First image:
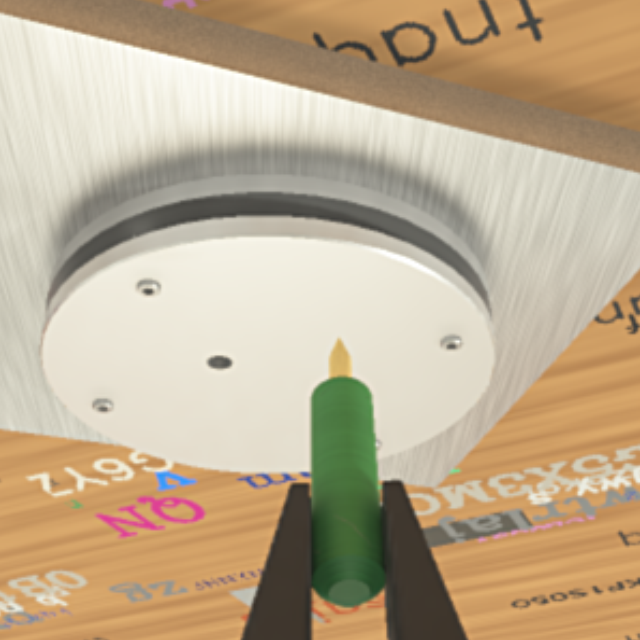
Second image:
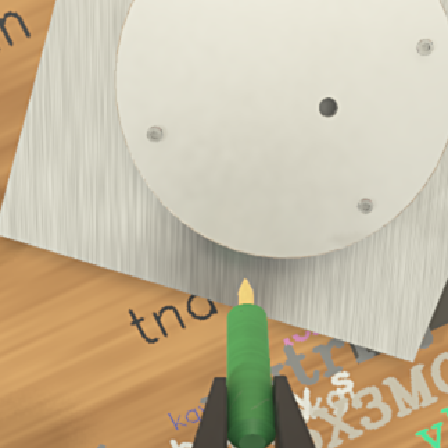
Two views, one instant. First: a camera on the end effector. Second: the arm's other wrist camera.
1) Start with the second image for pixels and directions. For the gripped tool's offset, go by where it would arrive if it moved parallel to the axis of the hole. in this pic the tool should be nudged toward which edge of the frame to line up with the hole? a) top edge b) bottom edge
a
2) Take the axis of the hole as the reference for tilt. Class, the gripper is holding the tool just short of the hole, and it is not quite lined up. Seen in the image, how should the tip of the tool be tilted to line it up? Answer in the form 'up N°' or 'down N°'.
down 20°
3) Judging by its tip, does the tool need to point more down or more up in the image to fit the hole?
down
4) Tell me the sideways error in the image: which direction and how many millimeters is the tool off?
Left, 21.8 mm
